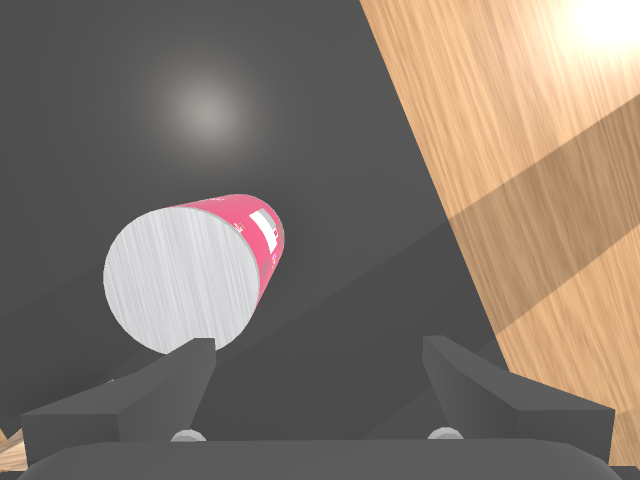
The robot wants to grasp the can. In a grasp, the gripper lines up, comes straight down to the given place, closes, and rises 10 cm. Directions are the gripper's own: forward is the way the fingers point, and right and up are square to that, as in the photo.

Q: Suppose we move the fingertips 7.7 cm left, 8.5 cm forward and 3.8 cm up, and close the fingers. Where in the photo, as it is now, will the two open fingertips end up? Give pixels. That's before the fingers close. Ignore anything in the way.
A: (100, 198) and (219, 196)

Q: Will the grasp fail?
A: Yes.

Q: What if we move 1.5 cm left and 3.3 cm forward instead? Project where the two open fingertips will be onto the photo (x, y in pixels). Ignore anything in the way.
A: (199, 309) and (357, 308)

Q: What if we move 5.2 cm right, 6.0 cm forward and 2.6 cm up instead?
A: (372, 228) and (508, 226)
